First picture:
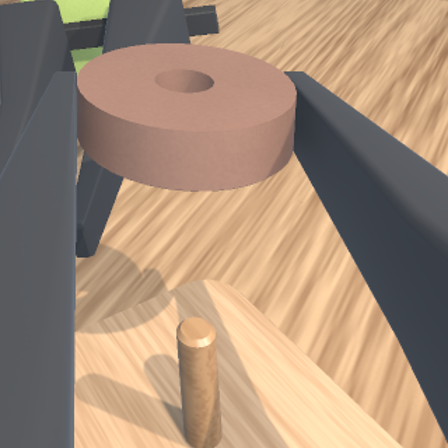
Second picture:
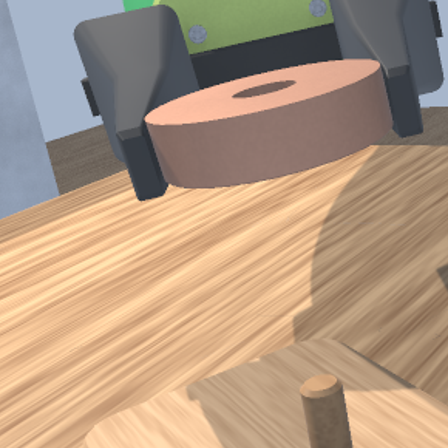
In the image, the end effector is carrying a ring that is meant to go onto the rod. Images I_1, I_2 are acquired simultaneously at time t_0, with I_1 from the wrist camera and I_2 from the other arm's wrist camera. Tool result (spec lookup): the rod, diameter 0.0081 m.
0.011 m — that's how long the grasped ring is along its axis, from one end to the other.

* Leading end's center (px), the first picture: [182, 133]
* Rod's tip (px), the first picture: [195, 328]
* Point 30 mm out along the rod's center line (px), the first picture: [186, 195]
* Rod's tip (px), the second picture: [320, 382]
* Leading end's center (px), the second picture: [280, 148]
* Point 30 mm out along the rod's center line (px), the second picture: [294, 234]
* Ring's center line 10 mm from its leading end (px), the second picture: [265, 92]
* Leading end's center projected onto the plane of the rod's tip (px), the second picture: [320, 374]
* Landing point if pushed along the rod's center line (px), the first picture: [197, 340]
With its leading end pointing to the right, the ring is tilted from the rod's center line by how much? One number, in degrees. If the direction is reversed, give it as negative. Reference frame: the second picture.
5
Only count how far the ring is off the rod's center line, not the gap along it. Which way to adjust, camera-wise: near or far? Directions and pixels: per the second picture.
Near.
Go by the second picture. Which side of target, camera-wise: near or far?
Far.
